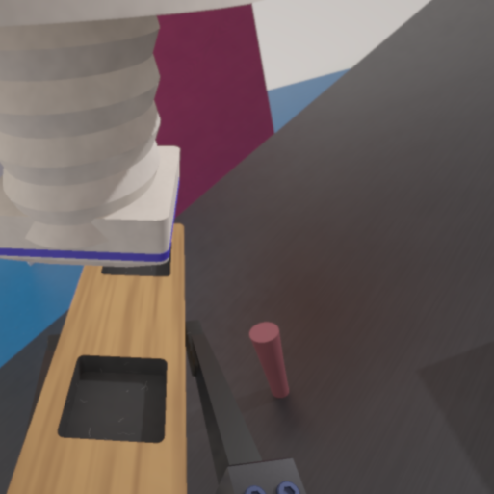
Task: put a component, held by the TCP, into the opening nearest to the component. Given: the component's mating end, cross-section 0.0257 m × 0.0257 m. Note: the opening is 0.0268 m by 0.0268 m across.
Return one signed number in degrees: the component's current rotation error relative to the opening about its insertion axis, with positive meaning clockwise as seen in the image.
2.9

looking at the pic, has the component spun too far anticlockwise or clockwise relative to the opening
clockwise

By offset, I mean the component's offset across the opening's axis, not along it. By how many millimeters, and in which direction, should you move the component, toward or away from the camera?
3.3 mm away from the camera
